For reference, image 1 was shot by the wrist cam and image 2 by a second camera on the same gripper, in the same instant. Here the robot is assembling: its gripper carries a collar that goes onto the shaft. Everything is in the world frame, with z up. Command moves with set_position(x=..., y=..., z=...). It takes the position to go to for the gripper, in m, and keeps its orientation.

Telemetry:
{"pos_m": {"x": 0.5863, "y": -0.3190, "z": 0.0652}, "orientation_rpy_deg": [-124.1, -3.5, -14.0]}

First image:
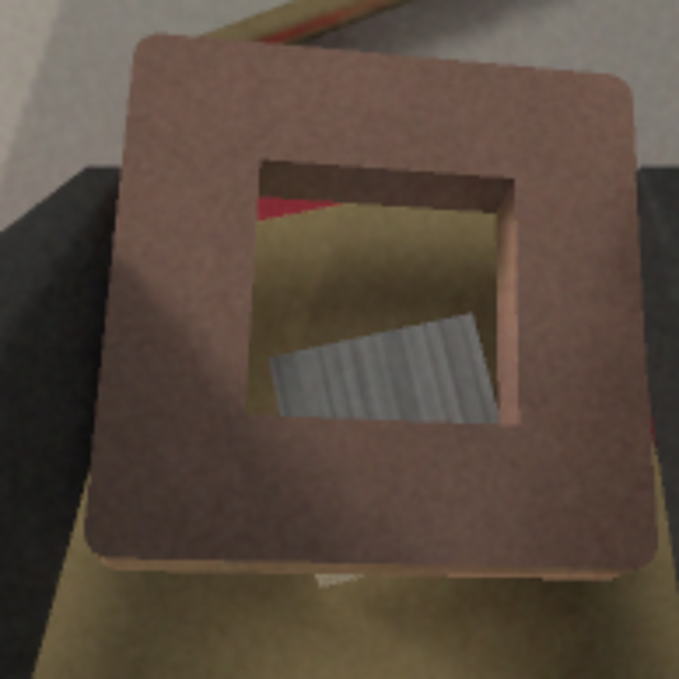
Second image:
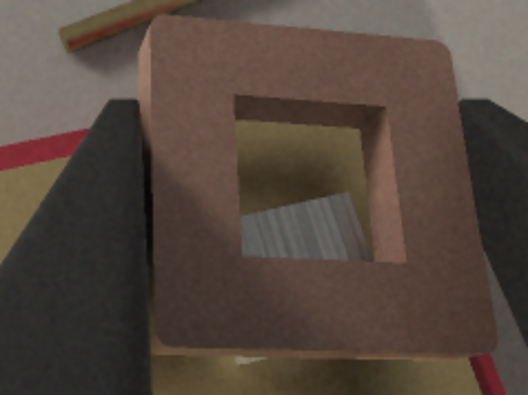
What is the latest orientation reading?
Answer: [-124.1, -3.5, -14.0]
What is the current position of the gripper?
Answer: {"x": 0.5863, "y": -0.3190, "z": 0.0652}
